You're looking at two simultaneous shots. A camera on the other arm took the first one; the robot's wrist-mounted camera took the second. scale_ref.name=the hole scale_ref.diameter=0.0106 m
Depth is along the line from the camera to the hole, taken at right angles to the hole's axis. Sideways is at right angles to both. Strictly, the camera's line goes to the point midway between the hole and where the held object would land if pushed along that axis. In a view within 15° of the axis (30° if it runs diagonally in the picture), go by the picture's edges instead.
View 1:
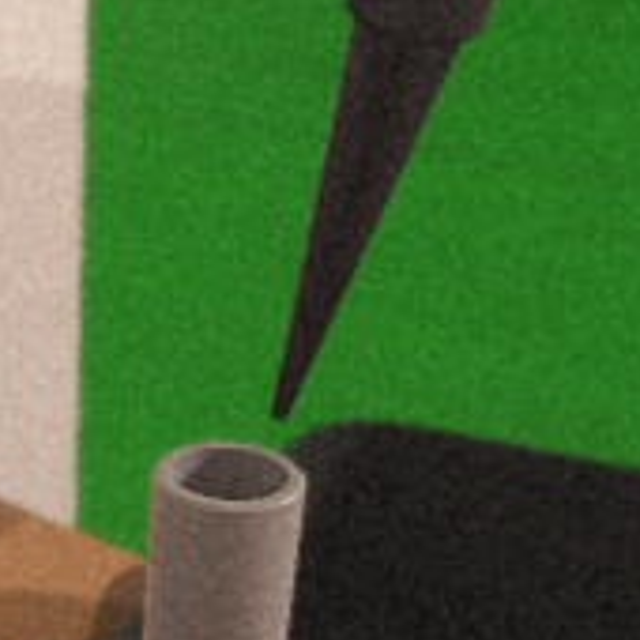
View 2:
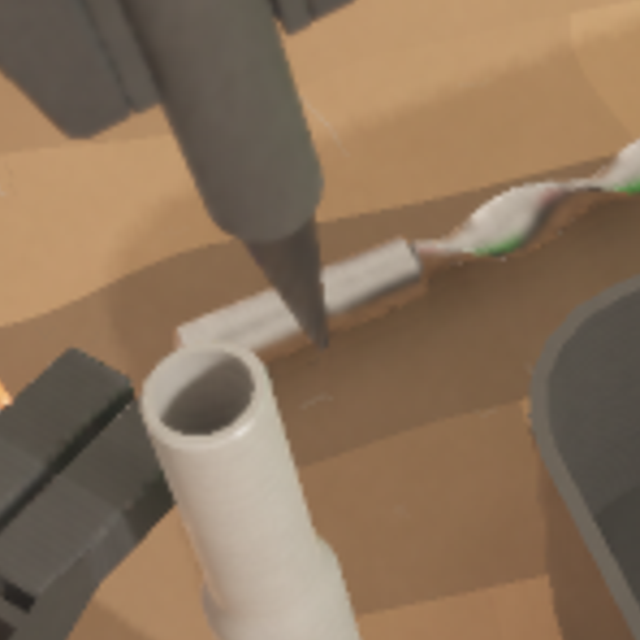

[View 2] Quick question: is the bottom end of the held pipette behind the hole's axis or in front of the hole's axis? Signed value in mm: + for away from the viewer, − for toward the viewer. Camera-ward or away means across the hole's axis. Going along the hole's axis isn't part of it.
1.2

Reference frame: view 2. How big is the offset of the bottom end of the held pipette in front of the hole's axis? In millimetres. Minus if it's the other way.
-1.2

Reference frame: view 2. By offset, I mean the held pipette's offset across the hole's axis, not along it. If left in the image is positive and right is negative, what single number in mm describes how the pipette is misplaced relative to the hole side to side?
-13.2 mm

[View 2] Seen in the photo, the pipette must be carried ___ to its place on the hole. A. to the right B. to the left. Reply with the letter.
B

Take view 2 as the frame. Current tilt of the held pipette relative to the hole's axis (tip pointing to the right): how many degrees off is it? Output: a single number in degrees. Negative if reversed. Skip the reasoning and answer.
3

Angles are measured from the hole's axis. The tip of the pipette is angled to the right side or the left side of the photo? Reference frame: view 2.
It is angled to the right side.

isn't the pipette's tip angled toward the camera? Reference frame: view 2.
no

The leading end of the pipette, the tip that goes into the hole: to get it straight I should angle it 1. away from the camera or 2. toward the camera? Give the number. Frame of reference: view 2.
2
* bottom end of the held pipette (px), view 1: (278, 416)
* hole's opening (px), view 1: (229, 472)
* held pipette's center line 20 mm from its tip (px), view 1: (341, 226)
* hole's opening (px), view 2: (203, 392)
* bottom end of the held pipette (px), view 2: (321, 342)
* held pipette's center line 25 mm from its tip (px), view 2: (285, 246)
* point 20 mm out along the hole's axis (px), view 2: (165, 280)
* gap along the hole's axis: 0.3 mm
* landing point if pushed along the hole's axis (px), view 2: (321, 344)
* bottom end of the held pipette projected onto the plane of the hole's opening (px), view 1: (278, 419)
